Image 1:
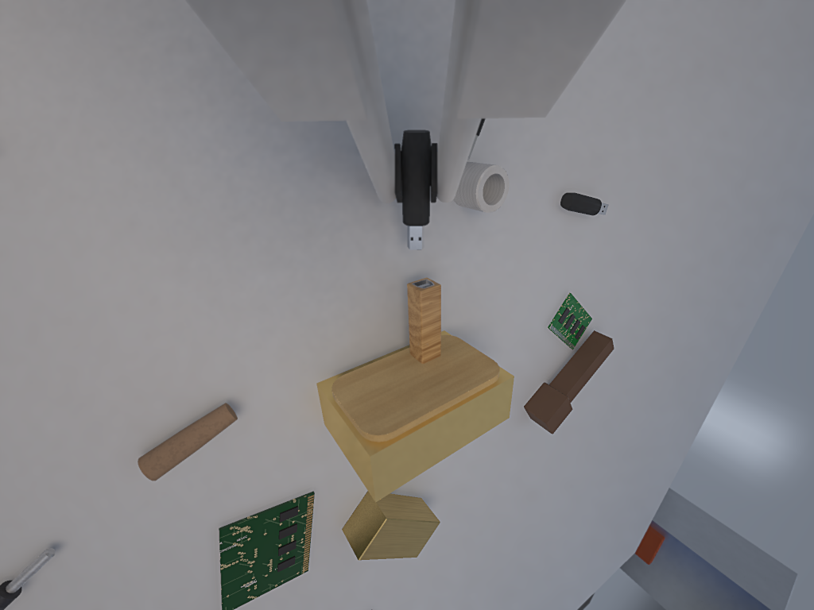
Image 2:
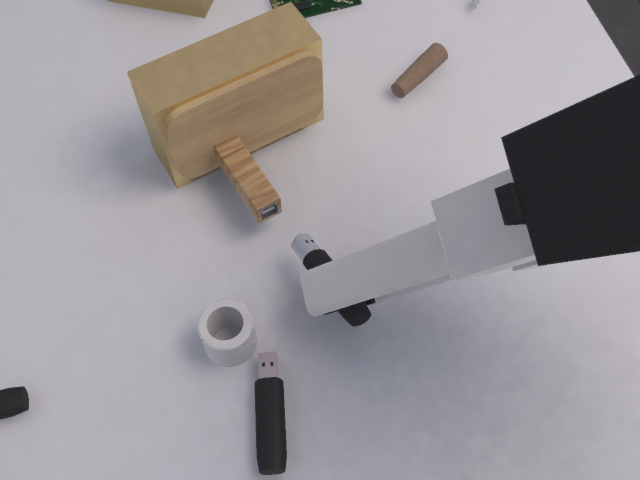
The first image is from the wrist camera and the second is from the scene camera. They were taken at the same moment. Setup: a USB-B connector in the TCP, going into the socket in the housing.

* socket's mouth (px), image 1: (424, 284)
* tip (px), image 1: (415, 247)
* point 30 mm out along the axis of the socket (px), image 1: (422, 226)
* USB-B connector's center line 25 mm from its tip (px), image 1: (416, 194)
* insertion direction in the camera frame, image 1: [0.03, 0.89, 0.46]
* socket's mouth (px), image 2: (269, 211)
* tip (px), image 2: (299, 238)
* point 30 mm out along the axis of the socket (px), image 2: (301, 258)
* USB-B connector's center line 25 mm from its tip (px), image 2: (329, 277)
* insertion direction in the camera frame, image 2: [-0.51, -0.73, 0.45]
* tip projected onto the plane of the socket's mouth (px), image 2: (277, 206)
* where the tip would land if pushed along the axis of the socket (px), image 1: (417, 286)

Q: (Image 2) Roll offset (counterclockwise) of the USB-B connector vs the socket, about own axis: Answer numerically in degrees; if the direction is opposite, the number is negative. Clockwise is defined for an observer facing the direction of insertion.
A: -36

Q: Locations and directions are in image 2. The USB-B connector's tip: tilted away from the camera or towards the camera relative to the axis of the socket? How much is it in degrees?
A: 5° away

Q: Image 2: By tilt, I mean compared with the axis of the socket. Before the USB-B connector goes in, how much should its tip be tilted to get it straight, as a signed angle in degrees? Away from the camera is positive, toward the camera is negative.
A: -5°

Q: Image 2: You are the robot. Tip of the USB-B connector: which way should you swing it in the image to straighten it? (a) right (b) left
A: a

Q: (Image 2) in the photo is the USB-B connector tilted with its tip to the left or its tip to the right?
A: left
